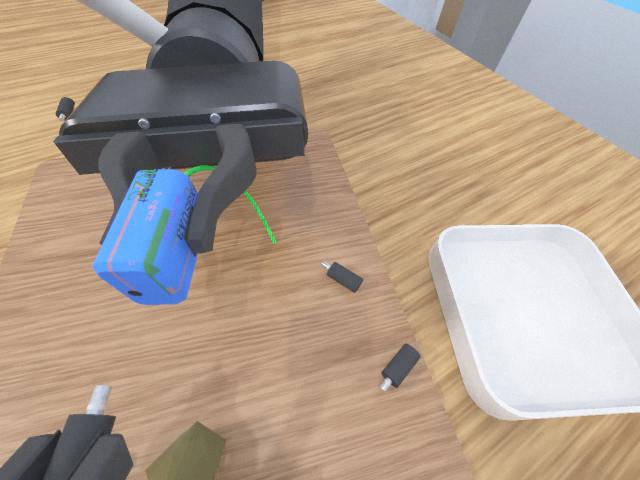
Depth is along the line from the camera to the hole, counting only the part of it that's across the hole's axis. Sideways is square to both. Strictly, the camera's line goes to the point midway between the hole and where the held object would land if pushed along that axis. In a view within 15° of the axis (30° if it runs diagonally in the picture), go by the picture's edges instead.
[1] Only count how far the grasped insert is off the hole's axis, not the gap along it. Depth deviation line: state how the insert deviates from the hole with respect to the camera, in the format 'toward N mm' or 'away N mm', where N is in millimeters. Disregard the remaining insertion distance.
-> toward 5 mm

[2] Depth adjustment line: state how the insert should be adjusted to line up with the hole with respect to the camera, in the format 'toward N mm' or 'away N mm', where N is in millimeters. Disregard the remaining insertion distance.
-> away 5 mm

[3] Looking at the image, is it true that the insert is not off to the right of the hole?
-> No
